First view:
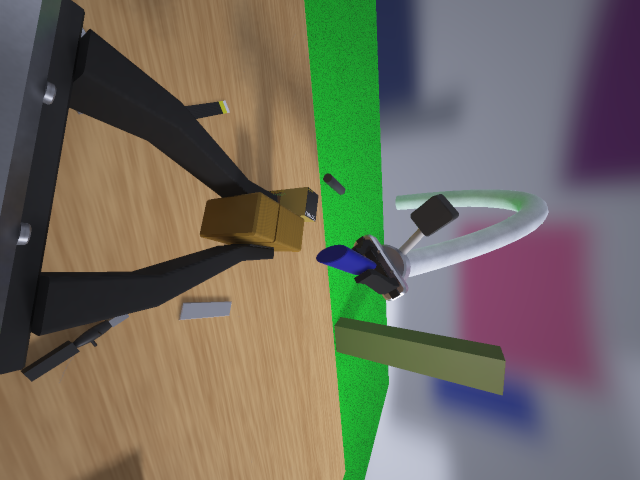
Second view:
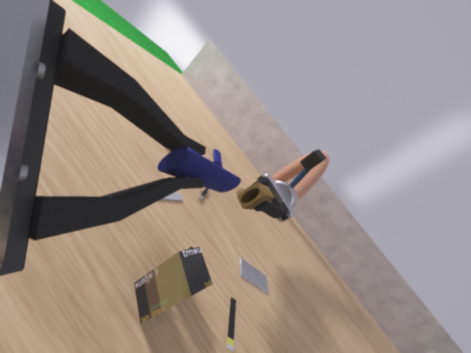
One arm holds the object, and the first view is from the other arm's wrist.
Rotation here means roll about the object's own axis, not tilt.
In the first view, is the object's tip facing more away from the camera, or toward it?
toward
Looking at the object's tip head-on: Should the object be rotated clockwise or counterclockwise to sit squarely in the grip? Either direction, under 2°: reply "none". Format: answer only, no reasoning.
counterclockwise
